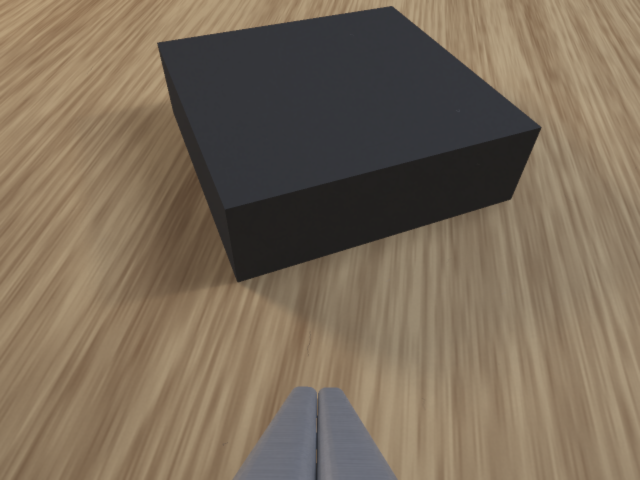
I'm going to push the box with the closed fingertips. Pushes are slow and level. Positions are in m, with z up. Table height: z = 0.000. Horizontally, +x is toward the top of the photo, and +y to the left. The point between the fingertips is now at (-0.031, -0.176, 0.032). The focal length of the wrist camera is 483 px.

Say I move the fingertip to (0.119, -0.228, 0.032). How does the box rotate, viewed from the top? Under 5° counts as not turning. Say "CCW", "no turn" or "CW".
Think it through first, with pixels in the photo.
The push goes from (316, 414) to (429, 100).
In the photo, it goes mostly up.
The center of mass is at (329, 118). Projected to the push's height, it's at (329, 96).
The push's line passes right of the center of mass.
Pushing up, right of the center of mass, turns it counterclockwise.
Answer: CCW

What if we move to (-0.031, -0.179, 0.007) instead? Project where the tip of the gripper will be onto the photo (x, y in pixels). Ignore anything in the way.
(328, 450)
